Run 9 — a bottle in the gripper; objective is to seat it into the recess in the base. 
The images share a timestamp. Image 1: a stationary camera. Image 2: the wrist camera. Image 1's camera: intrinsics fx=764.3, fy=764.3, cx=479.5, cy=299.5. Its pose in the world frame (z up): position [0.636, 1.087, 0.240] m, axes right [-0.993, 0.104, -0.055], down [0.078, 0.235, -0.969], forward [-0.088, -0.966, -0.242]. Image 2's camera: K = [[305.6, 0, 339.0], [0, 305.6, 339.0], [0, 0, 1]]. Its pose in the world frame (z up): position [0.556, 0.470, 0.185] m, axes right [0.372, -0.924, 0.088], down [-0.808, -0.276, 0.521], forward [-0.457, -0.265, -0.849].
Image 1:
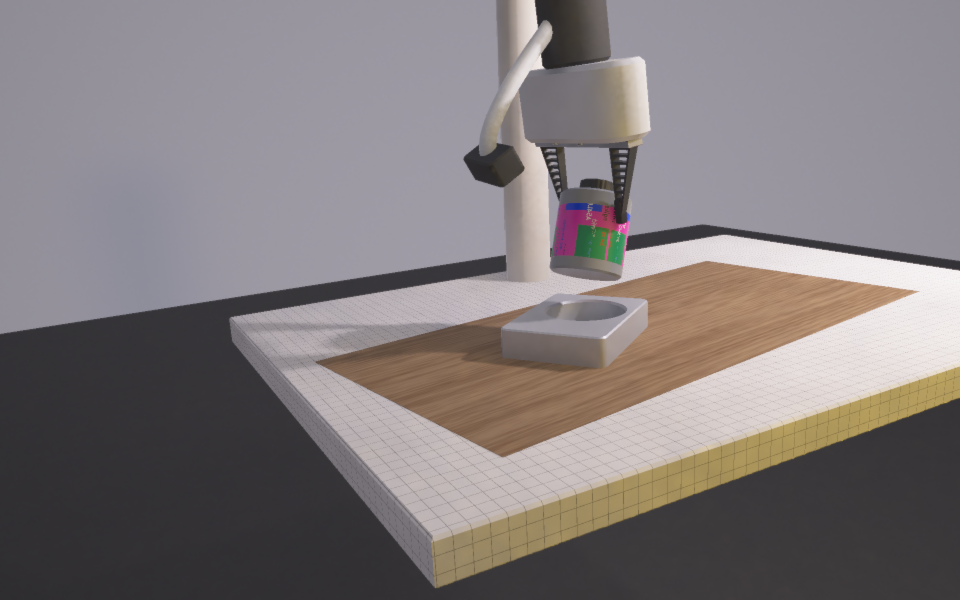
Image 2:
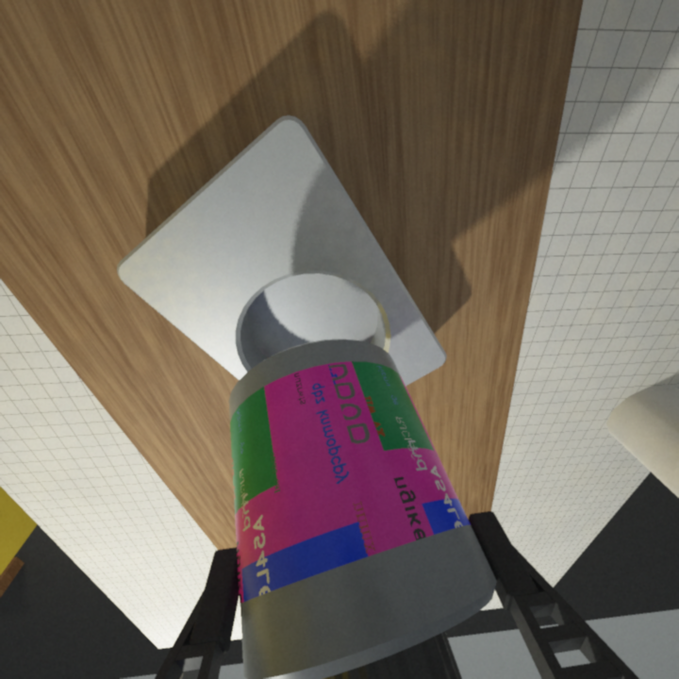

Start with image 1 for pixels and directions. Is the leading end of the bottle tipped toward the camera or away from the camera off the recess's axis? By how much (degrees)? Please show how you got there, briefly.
If it were straight, the bottle would be seen about 78° from end-on
It's seen about 98° from end-on
Its back end leans 98 - 78 = 20° away from the camera, so its leading end points toward the camera
So: 20° toward
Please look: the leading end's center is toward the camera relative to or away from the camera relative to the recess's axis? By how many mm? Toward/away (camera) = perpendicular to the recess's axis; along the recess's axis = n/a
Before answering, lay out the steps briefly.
Image 1: leading end at (584, 274), recess at (585, 309)
Image 2: leading end at (315, 389), recess at (314, 345)
Let g be the gap along the axis, d the offset away from image 1's camera, and s the offset to the right in image 1
s ≈ 0.2 mm
In image 1 it looks 30.7 mm out along the axis: 0.97 g + 0.26 d = 30.7
In image 2 it looks -0.3 mm across the axis (right is positive): 0.82 d - 0.57 s = -0.3
Solving: g = 31.7 mm, d = -0.2 mm
So: 0.2 mm toward
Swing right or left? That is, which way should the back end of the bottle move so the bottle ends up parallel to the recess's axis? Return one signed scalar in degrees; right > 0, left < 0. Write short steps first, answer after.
Leading end at (584, 274)
50 mm back along its center line: (593, 219)
If it were straight, that would be at (583, 218)
The difference has a component of 9.5 px right
At about 1.16 px/mm, that's 9.5 / 1.16 = 8.2 mm
Its back end leans asin(8.2 / 50) = 9° that way, so its leading end points left
So: -9
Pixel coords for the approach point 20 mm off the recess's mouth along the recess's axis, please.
(584, 287)
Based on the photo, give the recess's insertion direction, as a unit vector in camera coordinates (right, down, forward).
[0.05, 0.97, 0.24]
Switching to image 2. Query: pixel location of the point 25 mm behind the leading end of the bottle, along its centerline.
(331, 452)
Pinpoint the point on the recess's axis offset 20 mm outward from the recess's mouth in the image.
(315, 370)
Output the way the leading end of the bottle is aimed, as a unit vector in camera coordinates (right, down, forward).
[-0.27, -0.76, 0.60]
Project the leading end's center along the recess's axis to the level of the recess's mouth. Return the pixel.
(314, 345)
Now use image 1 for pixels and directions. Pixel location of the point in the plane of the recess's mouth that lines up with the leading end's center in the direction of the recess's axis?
(585, 309)
